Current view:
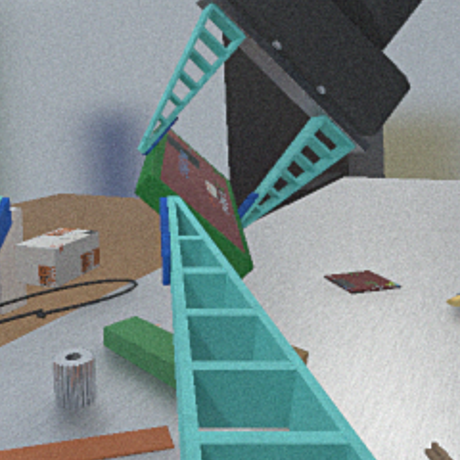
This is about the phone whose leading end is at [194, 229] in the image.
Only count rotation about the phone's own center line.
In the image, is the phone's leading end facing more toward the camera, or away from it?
Toward
